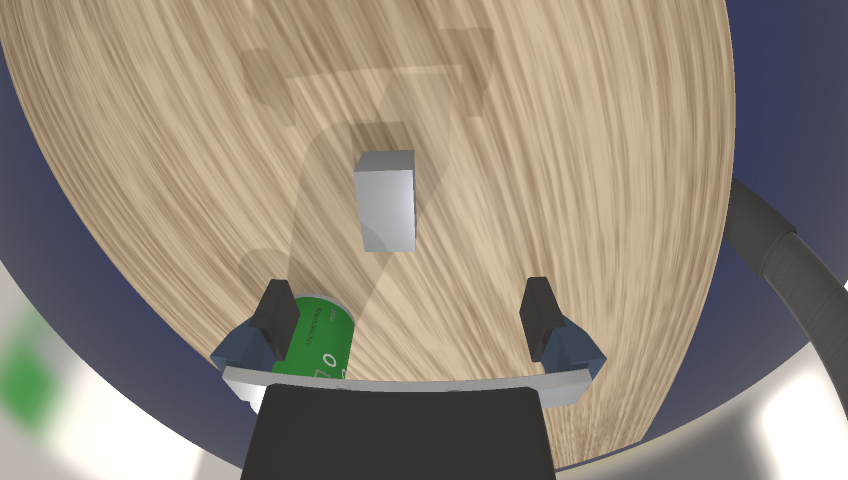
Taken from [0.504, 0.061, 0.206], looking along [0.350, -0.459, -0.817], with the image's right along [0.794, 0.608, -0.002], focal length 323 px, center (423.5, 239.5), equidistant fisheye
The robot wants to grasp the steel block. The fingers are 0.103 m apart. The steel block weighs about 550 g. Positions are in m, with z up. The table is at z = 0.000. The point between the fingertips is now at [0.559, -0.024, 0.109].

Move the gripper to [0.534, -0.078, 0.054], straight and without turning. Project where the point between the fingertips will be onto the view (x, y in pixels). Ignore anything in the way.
[328, 265]

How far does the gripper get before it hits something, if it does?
All the way

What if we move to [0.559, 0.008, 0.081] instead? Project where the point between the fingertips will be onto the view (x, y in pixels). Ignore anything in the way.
[449, 216]

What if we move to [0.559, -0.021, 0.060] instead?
[413, 231]

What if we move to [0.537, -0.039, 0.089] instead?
[352, 267]

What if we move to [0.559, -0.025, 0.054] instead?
[409, 230]

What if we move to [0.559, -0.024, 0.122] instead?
[404, 323]

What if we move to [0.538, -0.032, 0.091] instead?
[360, 261]

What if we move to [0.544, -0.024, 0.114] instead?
[376, 293]
